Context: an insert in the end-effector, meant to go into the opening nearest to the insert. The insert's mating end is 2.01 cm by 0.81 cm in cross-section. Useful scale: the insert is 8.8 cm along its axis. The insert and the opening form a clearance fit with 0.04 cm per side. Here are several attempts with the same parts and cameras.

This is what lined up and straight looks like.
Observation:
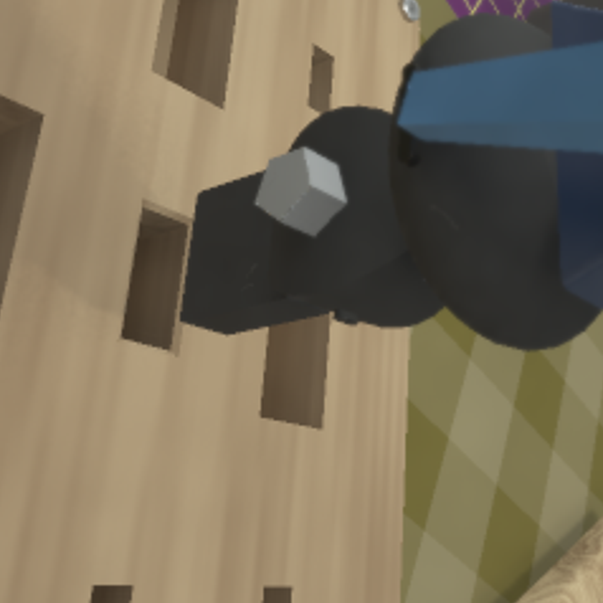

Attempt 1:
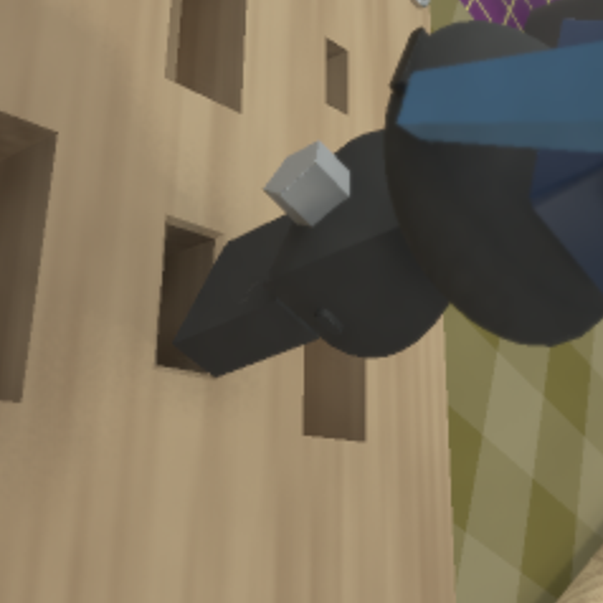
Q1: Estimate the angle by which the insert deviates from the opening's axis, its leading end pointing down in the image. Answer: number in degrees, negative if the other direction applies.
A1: 5
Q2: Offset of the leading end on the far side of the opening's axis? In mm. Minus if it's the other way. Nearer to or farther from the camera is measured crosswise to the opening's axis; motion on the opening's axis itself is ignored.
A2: 3

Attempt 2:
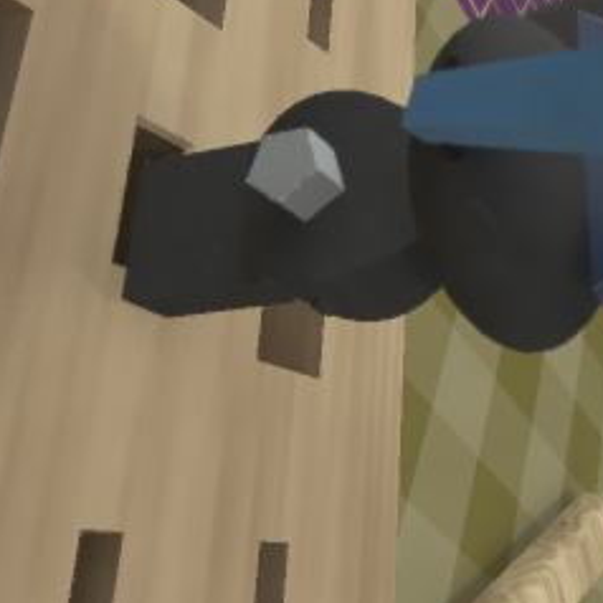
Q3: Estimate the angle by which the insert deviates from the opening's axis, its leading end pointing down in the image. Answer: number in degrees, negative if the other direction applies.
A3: -5
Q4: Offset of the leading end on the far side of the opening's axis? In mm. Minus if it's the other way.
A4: -3
